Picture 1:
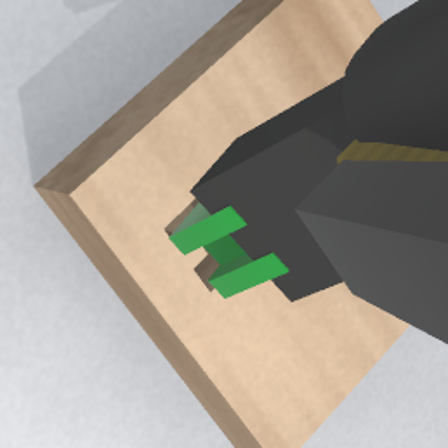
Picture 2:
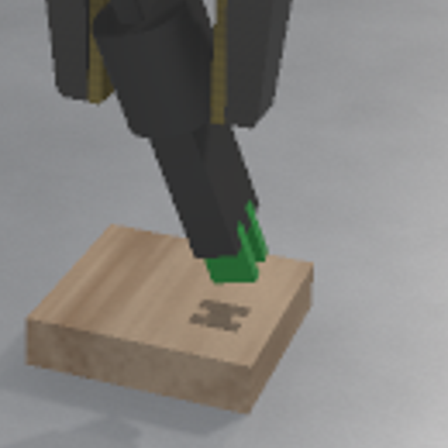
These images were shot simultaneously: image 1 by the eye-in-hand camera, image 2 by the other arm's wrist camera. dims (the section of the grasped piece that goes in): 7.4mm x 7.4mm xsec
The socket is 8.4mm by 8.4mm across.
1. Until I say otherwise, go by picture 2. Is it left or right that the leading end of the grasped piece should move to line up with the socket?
Left
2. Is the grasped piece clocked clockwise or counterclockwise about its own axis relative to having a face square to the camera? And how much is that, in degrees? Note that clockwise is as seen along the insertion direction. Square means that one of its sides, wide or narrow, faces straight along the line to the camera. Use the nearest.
Can't tell exactly from this view: somewhere between 58.0 degrees clockwise and 23.0 degrees clockwise. I'd look again from closer, or from another side.
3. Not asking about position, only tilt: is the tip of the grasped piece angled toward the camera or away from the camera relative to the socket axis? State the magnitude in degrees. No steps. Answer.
Away, 9.7 degrees
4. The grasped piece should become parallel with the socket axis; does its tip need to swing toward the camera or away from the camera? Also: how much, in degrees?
Toward, 9.7 degrees
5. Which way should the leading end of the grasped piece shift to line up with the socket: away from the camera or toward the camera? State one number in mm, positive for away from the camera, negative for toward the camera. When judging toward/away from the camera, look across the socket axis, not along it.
6
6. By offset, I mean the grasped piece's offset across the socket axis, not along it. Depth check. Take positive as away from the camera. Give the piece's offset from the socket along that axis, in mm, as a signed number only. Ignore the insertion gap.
-6
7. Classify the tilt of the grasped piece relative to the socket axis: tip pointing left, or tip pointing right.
Right
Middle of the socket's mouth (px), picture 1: (217, 231)
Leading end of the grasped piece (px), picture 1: (218, 241)
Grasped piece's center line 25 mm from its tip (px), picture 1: (387, 159)
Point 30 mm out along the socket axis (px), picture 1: (401, 275)
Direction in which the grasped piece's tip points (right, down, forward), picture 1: [-0.57, 0.36, 0.74]
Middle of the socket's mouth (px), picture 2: (219, 315)
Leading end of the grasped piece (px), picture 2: (241, 268)
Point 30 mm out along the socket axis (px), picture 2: (227, 147)
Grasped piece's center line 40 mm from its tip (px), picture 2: (163, 56)
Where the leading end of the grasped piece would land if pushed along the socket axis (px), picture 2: (237, 335)
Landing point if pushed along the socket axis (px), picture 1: (155, 226)
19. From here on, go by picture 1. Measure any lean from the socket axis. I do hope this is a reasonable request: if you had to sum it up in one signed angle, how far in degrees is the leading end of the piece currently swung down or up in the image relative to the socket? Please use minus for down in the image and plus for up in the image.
-21.0°
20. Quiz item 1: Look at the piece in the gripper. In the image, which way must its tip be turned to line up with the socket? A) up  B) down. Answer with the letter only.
A
